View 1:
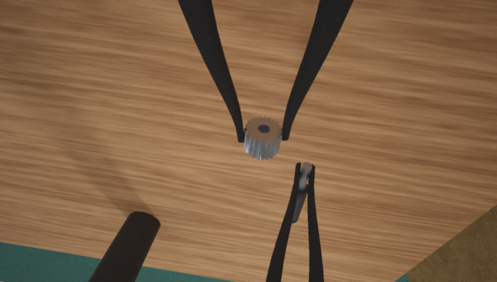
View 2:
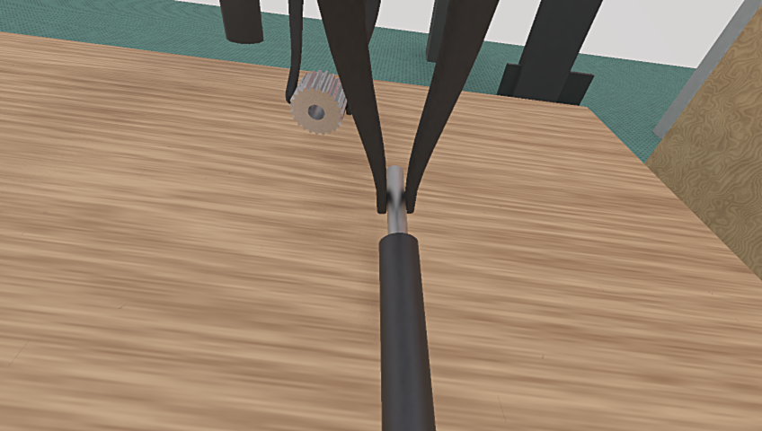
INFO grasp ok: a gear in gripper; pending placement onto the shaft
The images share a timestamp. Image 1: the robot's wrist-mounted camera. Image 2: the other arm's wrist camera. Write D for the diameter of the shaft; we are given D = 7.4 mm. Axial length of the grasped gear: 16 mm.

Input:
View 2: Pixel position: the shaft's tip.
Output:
(394, 171)
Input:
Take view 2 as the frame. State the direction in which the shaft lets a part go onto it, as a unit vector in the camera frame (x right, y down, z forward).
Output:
[0.02, 0.82, -0.57]
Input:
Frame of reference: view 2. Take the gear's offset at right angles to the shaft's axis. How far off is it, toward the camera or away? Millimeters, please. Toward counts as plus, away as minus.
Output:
+5.3 mm
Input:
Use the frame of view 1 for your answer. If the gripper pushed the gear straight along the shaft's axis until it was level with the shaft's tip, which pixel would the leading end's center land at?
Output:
(261, 168)
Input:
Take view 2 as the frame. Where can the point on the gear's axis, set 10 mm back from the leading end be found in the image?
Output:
(321, 100)
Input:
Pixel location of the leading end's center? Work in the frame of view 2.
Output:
(316, 112)
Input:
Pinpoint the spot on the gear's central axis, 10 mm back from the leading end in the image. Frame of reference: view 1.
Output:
(262, 135)
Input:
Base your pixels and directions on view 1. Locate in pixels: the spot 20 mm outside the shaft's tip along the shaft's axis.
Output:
(311, 150)
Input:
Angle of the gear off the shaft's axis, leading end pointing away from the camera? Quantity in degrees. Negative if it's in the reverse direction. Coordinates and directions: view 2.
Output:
-6
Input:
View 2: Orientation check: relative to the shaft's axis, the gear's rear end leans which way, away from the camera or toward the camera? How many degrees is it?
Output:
Away, 6°
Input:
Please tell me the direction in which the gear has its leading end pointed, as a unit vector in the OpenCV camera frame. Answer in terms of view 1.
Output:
[-0.08, 0.69, 0.72]
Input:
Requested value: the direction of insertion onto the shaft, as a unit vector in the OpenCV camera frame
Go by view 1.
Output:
[0.05, 0.63, 0.77]
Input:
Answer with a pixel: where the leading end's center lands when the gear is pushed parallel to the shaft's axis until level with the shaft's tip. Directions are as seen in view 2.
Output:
(309, 157)
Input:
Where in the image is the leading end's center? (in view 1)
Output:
(261, 146)
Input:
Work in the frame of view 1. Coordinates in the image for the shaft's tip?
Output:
(307, 166)
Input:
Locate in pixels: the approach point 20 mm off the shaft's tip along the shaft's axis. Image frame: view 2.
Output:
(392, 139)
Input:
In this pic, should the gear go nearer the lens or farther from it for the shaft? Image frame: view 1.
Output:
Farther
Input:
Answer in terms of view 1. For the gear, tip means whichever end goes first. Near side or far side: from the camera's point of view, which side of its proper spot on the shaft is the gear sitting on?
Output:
Near side
